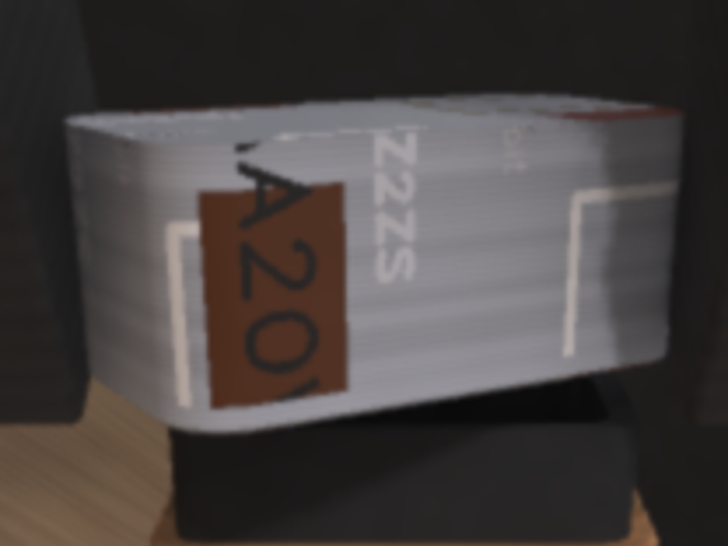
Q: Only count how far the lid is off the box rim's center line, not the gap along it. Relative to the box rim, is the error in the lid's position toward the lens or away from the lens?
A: Toward the lens

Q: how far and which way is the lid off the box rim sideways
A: 1.5 mm left

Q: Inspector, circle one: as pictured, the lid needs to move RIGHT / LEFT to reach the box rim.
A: Right
